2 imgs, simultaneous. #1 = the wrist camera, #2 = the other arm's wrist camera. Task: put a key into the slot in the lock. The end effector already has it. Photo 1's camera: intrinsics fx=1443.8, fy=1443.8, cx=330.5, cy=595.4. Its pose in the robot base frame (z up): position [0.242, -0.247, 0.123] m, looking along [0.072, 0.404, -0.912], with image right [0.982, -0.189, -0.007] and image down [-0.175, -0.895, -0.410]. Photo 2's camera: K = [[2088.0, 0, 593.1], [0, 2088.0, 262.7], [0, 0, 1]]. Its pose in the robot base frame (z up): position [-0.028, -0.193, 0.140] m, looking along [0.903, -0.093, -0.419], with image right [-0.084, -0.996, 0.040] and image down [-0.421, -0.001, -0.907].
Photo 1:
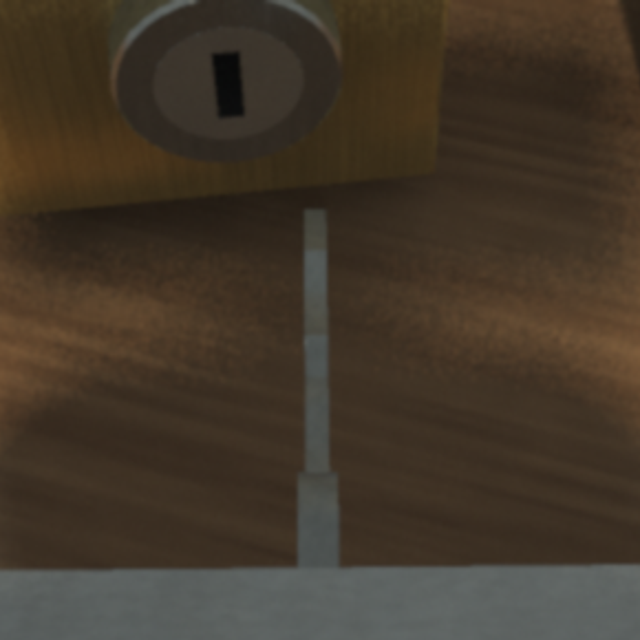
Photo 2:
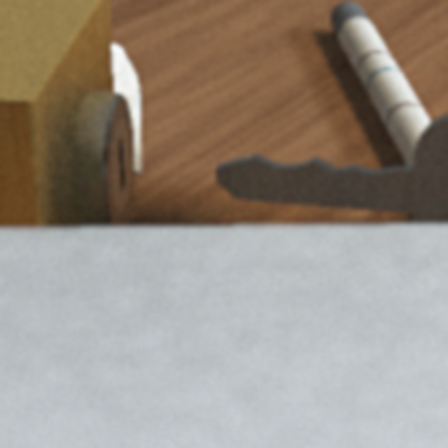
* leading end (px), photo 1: (315, 217)
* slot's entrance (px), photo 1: (228, 85)
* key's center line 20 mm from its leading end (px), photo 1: (317, 417)
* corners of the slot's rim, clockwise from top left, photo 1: (210, 53), (239, 50), (245, 116), (218, 118)
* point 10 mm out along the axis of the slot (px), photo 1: (238, 175)
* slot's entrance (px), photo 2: (121, 164)
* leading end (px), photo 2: (217, 173)
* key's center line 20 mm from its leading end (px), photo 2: (353, 183)
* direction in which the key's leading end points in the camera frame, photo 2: [-0.99, -0.08, 0.07]
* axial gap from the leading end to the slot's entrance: 12 mm
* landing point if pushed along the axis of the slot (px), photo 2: (131, 170)
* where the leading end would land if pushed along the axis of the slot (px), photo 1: (299, 106)
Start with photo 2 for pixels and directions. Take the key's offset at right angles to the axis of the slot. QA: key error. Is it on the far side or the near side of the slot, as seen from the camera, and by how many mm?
Far side, 7 mm
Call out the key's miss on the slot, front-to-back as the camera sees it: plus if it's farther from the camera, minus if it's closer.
+7 mm
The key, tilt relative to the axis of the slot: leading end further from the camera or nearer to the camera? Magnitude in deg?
5 degrees further
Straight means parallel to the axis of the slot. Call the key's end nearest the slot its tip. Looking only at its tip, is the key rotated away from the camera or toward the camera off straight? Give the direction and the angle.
Away from the camera, 5°
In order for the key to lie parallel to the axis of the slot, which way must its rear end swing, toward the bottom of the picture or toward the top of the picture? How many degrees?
3 degrees up
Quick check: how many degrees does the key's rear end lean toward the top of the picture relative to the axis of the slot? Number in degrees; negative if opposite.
-3
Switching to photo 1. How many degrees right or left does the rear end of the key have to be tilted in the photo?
6° right.
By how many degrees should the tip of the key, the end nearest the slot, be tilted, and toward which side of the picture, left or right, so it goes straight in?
6° to the left
